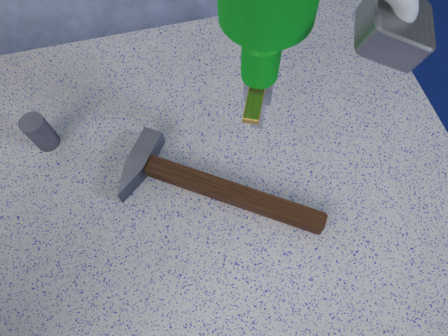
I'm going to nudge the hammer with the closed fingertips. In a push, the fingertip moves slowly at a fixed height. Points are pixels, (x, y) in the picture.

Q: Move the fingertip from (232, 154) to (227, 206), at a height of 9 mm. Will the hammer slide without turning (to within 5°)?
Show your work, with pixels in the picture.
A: In the picture, it goes mostly down.
The center of mass is at (153, 163).
The push's line passes right of the center of mass.
Pushing down, right of the center of mass, turns it clockwise.
Answer: No.
